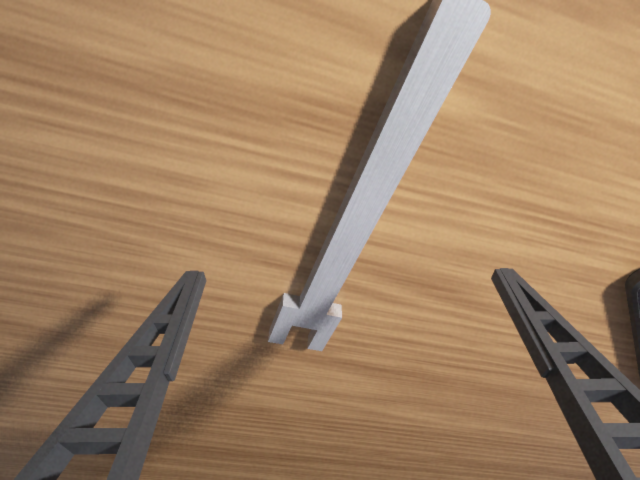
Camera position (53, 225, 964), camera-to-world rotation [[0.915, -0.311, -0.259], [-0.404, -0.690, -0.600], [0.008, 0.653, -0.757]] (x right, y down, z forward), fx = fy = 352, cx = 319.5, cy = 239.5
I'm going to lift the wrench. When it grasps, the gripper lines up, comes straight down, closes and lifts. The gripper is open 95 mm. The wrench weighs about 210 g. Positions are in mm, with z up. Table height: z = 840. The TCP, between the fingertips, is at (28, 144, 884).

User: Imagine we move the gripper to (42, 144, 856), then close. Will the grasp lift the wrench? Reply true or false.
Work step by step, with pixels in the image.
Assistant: Open fingertips: (252, 211) and (502, 209)
Their height above the table: 16 mm
Way in: clear.
Between the pads: nothing. They close 7 mm short of it.
Answer: false
